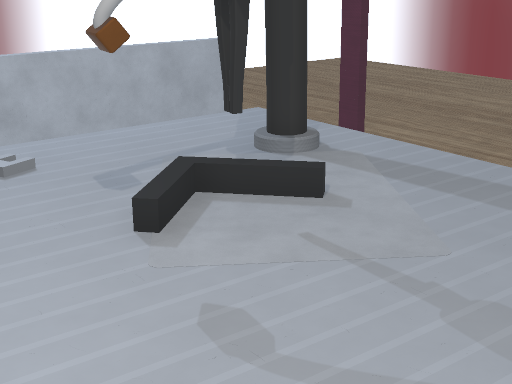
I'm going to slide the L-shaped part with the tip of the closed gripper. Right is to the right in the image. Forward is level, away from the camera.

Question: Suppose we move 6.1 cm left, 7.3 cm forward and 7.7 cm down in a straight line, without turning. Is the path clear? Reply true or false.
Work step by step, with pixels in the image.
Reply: Path of the gripper's tip: (233, 111) to (183, 166)
Height above the table: 9.7 cm to 1.9 cm
After 10.2 cm, a finger hits the L-shaped part at (196, 157).
Answer: false
